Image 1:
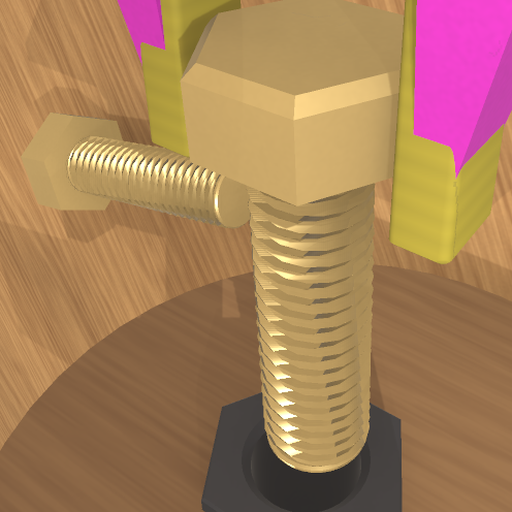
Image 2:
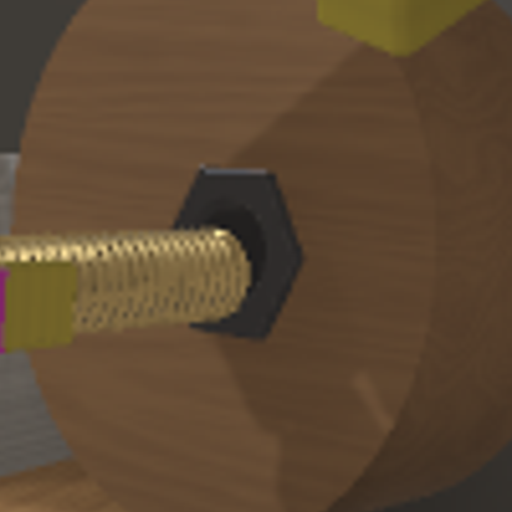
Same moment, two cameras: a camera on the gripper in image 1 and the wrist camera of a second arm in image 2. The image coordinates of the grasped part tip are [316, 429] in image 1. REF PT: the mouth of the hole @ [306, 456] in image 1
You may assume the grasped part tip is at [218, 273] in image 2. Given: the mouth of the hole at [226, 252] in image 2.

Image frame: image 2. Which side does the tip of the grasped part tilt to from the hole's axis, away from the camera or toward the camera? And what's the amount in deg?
away, 0.8°
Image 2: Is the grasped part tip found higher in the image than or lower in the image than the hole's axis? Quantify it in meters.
lower, 0.0036 m
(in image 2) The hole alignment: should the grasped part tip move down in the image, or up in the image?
up
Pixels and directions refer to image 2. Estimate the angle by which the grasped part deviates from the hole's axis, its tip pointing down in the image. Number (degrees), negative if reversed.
1.2
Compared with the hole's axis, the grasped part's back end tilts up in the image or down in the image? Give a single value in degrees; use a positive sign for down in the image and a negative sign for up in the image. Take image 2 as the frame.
-1.2
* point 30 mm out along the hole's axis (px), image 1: [305, 310]
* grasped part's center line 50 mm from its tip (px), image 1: [310, 158]
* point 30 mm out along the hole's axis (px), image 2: [87, 263]
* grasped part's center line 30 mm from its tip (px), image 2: [79, 282]
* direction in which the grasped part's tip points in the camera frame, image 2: [0.57, 0.10, 0.82]
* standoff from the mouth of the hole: 0.0021 m
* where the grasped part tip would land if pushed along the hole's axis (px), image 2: [227, 273]
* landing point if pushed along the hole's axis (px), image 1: [316, 438]
